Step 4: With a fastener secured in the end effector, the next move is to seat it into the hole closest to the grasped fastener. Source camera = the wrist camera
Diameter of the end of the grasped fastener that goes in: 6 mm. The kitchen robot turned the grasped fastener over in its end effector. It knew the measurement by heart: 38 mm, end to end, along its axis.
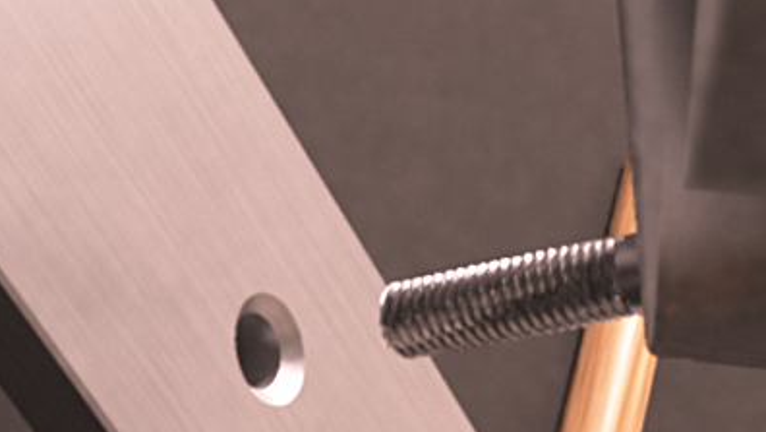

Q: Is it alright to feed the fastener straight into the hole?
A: Yes. It's lined up and straight, so slide it straight in.
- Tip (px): [398, 322]
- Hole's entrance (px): [270, 348]
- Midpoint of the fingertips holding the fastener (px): [725, 260]
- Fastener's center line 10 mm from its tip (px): [512, 299]
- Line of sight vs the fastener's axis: 57 deg
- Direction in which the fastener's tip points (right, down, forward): [-0.85, 0.19, 0.49]
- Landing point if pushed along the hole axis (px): [270, 348]
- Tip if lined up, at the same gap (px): [398, 322]
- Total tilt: 0 deg
